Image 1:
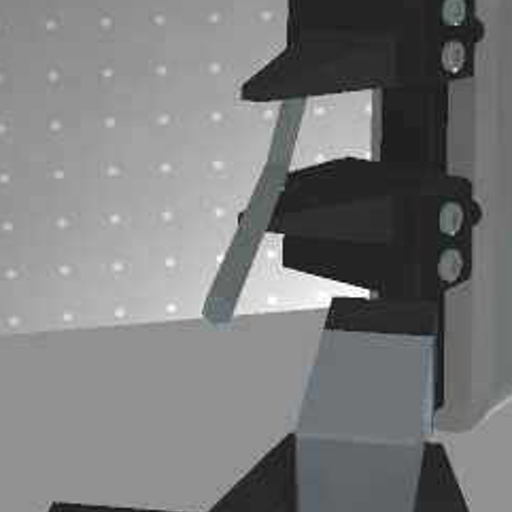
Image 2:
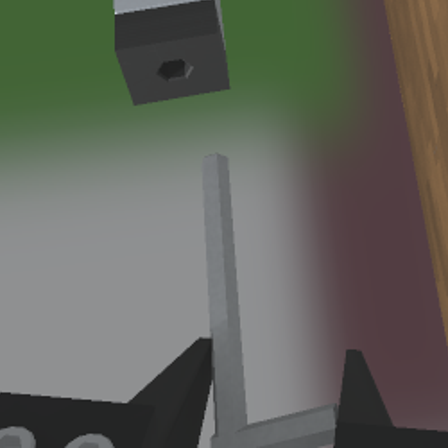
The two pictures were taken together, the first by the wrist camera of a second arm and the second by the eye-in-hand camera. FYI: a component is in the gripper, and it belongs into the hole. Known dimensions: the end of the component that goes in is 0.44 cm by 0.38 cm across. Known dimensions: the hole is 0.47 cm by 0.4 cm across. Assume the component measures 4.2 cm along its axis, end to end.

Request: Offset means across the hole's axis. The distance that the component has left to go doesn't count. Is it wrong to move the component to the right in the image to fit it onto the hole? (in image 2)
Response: Yes
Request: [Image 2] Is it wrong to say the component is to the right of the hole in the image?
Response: No
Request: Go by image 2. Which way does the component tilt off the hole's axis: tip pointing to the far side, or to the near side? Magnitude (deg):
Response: 2° to the near side
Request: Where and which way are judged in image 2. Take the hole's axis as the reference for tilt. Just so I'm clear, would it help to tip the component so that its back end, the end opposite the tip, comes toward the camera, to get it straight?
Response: Yes
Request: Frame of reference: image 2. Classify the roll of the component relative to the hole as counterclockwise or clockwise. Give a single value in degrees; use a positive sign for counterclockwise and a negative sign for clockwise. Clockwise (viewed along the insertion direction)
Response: 14
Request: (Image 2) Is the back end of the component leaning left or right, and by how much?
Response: Left, 2°
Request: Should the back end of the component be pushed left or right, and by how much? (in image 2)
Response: Right, 2°
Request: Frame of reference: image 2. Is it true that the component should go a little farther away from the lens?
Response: No
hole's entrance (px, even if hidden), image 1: (384, 347)
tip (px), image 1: (217, 311)
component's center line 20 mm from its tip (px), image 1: (250, 232)
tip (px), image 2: (214, 159)
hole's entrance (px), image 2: (174, 70)
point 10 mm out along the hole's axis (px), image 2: (178, 131)
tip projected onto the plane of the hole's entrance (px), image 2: (213, 150)
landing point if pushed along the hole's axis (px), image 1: (213, 319)
